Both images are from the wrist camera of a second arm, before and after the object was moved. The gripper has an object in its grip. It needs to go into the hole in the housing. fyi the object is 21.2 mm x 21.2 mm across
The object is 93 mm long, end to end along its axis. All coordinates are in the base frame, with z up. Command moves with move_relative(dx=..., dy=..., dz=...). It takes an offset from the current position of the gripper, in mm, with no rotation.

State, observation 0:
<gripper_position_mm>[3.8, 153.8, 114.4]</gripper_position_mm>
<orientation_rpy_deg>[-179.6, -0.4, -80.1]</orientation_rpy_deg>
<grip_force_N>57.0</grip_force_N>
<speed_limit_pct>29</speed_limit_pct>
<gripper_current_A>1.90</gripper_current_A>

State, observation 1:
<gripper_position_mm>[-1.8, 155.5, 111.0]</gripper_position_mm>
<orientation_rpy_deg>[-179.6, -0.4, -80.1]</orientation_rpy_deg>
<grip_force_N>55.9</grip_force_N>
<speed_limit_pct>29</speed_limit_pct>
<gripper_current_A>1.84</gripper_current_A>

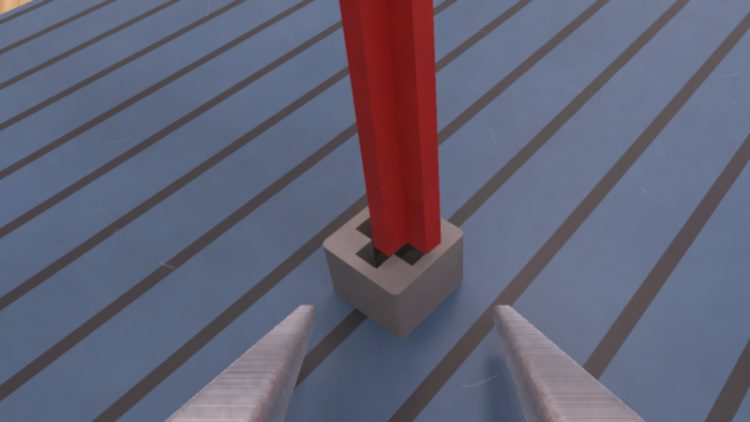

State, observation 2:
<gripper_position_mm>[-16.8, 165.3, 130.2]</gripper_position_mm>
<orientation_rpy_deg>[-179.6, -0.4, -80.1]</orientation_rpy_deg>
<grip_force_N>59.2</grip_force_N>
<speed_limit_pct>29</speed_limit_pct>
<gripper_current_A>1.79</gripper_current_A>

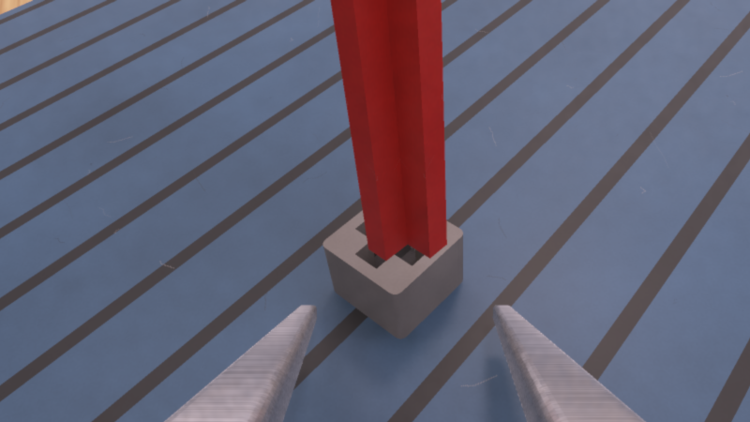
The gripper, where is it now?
[-16.8, 165.3, 130.2]

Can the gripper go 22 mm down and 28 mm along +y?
move_relative(dx=0.0, dy=28.0, dz=-22.0)

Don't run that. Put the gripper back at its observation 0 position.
move_relative(dx=20.6, dy=-11.5, dz=-15.8)
